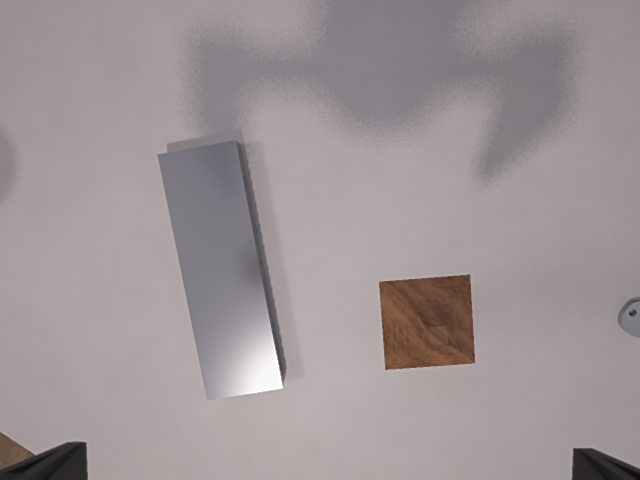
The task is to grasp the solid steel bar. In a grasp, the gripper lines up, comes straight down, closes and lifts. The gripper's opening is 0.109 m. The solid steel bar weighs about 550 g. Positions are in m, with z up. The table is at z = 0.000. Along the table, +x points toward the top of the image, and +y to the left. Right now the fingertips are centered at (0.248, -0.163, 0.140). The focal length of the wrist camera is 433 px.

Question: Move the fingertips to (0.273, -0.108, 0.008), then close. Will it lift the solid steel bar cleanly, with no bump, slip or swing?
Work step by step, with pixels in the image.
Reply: Open fingertips: (121, 271) and (326, 272)
Their height above the table: 0.008 m
Way in: clear.
The fingers overlap it by 0.006 m from their tips.
Width at the pads: 0.042 m
Once gripped, the pads press on it about 10° from head-on.
Weight: about 550 g
Center of mass: (224, 271), 0.001 m horizontally from the middle of where it's gripped
The pads can hold that.
Answer: Yes.

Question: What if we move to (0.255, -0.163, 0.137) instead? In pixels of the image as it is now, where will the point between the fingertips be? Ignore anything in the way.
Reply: (327, 432)

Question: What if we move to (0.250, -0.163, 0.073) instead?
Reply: (327, 357)

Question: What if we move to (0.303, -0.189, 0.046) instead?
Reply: (387, 218)
